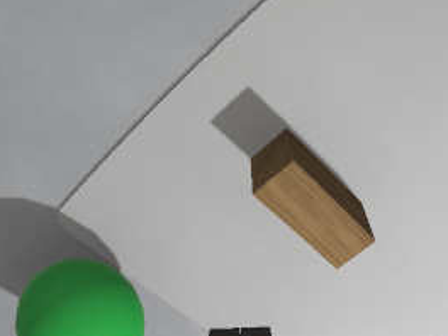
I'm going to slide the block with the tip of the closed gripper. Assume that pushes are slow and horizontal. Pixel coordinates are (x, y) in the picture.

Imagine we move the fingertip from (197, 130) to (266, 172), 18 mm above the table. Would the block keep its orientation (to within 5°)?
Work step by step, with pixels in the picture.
In the picture, it goes mostly right.
The center of mass is at (312, 199).
The push's line passes through the center of mass.
Pushing right, through the center of mass, slides it with almost no turn.
Answer: Yes.
